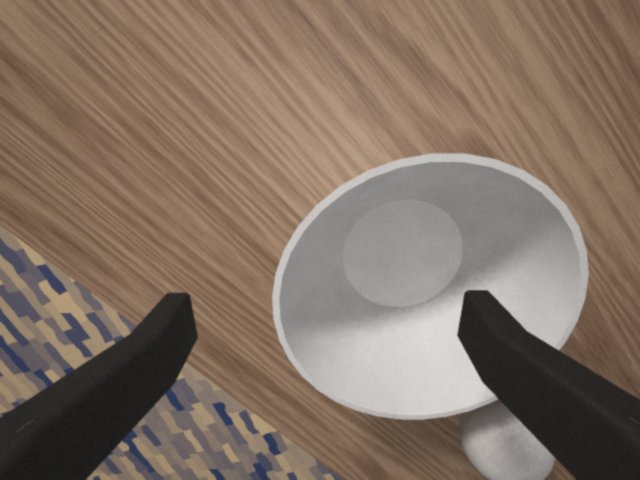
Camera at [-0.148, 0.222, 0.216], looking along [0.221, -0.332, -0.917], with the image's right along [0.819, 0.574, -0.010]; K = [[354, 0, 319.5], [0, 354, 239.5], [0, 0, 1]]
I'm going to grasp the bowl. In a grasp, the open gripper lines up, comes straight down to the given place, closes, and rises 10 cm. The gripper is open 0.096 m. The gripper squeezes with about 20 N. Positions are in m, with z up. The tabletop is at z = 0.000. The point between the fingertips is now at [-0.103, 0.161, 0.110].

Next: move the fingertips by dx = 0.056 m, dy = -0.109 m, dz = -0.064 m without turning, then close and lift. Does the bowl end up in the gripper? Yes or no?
No

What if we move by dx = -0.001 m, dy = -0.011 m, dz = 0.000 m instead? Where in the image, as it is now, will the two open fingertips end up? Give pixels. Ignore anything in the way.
[177, 335] and [436, 333]

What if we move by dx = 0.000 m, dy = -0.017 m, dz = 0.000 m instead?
[173, 347] and [428, 346]

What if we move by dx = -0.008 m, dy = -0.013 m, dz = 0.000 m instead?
[158, 329] and [419, 327]
